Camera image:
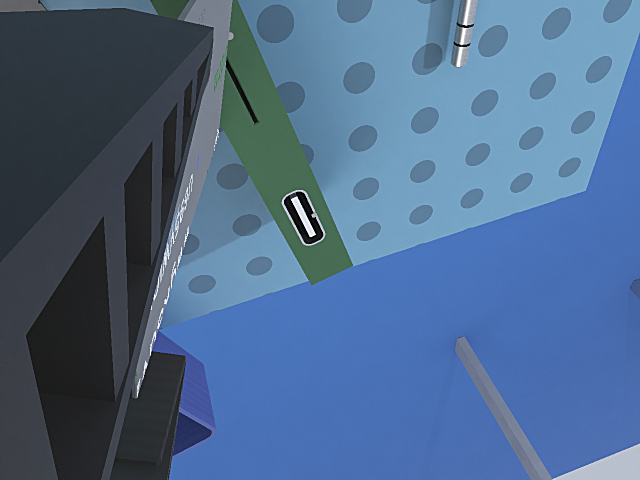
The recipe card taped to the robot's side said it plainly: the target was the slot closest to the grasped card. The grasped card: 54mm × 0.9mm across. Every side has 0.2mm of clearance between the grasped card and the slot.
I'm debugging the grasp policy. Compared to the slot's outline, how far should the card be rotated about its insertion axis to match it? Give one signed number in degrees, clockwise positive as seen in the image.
-31°
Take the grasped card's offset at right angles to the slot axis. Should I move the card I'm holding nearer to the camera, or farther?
I should move it nearer.
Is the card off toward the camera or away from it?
away
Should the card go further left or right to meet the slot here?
left
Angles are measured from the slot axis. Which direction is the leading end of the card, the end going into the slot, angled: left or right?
right
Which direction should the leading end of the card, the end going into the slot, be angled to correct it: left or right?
left
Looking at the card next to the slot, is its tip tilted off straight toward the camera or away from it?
Its tip is tilted off away from the camera.
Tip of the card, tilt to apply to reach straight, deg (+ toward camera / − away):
10°
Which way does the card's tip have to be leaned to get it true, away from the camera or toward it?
Toward
